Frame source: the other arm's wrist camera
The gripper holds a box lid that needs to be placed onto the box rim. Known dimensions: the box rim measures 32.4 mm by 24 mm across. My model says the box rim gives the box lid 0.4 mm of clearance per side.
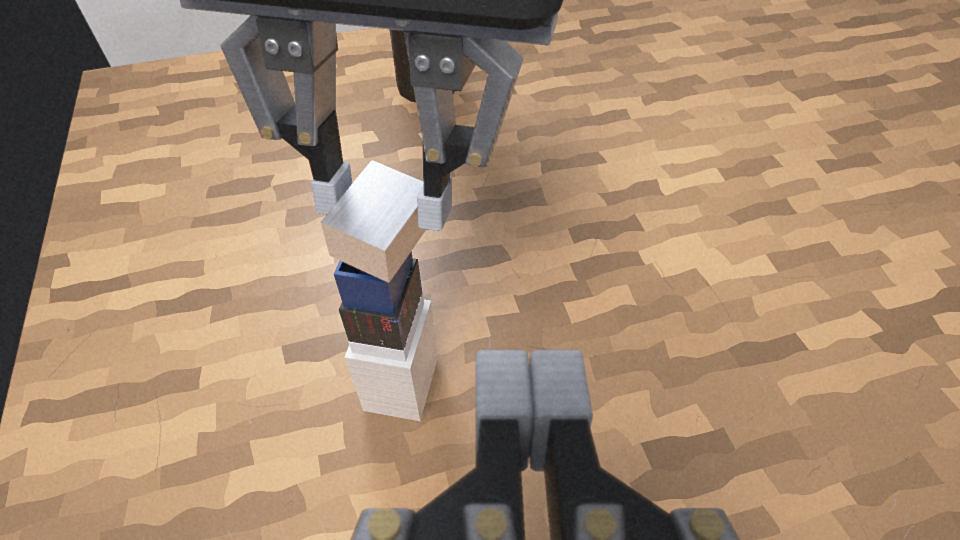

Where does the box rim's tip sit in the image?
(371, 249)
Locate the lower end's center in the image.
(382, 237)
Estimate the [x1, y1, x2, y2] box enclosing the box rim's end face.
[333, 219, 408, 282]
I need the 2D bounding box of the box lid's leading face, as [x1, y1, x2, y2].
[329, 196, 433, 283]
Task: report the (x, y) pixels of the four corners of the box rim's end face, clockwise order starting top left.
(357, 219), (408, 226), (387, 282), (333, 274)
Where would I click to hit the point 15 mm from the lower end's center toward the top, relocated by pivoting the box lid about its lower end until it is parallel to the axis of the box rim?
(377, 212)
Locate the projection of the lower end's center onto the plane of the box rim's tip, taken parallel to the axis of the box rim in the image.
(385, 252)
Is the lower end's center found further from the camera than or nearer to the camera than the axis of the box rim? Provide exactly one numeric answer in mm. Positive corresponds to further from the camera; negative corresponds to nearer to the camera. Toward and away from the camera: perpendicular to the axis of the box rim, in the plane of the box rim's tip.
-3
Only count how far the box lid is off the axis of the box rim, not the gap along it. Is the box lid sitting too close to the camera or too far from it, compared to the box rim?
Too close
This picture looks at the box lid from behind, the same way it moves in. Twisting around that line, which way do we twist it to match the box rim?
Counterclockwise.
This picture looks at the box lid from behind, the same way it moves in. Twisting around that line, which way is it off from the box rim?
Clockwise.
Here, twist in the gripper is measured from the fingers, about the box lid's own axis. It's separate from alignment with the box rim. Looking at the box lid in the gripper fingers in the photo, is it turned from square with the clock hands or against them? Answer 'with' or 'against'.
with
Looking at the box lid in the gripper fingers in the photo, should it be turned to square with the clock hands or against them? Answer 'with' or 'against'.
against
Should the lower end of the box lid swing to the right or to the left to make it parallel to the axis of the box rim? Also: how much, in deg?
right, 2.0°
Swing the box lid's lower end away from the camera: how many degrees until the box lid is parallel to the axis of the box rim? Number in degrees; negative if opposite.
-5.7
